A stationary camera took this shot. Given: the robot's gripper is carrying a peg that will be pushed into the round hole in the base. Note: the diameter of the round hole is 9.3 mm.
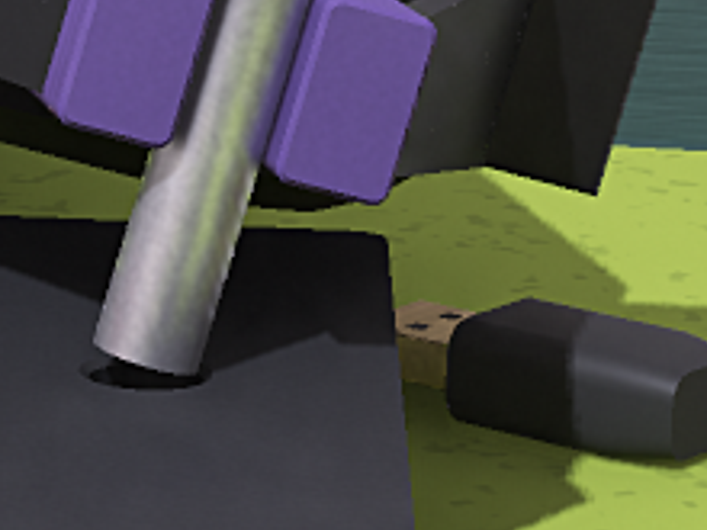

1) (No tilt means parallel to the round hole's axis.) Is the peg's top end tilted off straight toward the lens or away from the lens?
Away from the lens, 5 degrees.

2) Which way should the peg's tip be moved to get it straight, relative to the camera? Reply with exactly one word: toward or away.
away

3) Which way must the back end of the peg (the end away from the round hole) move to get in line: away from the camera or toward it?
Toward it

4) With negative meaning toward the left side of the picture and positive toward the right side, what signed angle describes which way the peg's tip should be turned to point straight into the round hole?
+15°

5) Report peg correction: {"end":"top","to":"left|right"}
{"end":"top","to":"left"}

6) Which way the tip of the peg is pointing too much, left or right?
It points too much to the left.
